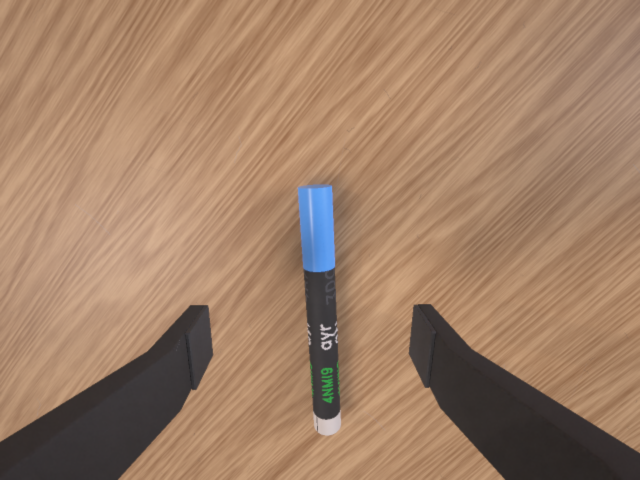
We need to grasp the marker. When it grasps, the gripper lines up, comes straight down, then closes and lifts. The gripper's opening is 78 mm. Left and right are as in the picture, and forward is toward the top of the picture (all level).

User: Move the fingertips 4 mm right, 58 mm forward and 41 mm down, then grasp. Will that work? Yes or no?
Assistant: Yes

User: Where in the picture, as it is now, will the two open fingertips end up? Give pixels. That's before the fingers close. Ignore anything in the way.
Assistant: (235, 171) and (402, 172)

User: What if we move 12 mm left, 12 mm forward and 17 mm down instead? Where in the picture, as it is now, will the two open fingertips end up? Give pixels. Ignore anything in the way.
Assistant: (193, 283) and (374, 283)

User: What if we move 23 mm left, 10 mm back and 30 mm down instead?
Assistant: (185, 315) and (345, 314)
